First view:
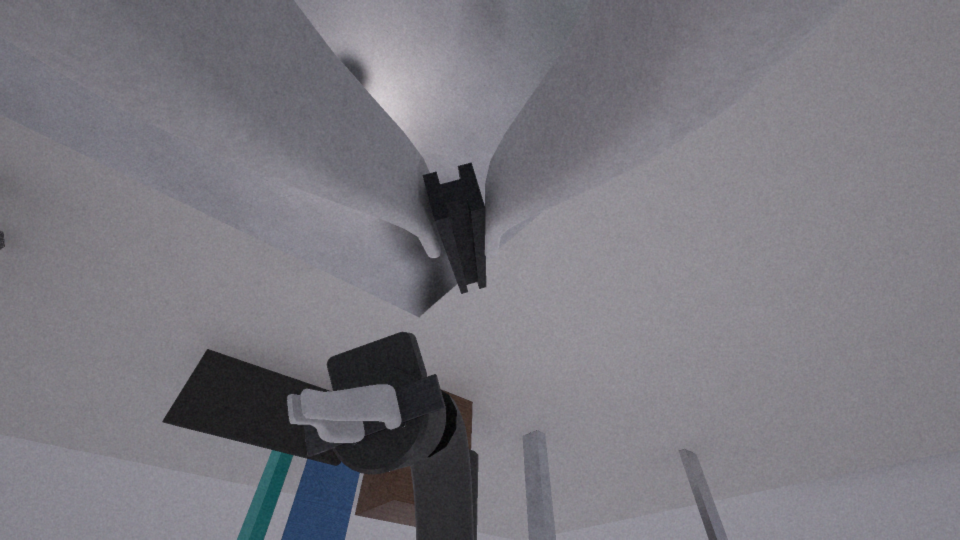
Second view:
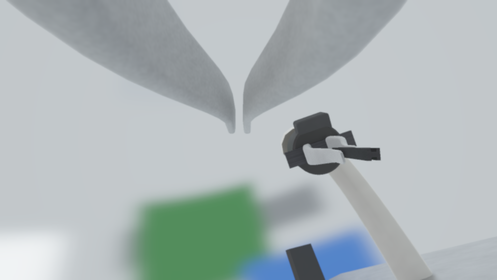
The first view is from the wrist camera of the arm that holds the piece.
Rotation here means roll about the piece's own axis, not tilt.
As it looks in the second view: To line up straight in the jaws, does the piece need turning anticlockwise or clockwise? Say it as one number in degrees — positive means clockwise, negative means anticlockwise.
-16
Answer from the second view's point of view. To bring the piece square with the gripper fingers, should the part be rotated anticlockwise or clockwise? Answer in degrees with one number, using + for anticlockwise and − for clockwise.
16
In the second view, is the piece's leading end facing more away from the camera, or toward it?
Toward
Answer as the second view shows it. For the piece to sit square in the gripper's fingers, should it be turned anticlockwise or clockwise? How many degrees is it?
16 degrees anticlockwise
